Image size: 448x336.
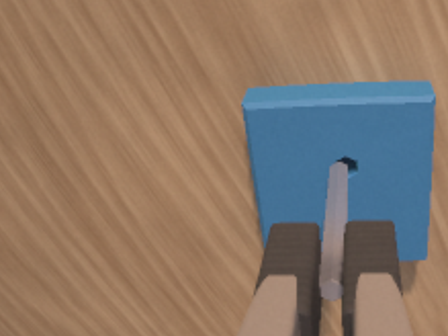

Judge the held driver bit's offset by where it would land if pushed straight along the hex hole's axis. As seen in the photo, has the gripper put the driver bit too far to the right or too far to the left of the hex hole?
It has put it too far to the left.

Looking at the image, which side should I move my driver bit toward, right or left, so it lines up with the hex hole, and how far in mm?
Right, 2 mm

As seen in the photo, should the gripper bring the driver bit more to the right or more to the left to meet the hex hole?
It should bring it more to the right.

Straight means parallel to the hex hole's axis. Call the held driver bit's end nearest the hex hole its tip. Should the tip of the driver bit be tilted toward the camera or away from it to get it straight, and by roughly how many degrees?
Toward the camera, 5.0°

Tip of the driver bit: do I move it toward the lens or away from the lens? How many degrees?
Toward the lens, 5.0°

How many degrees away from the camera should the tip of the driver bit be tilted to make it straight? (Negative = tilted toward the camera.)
-5.0°
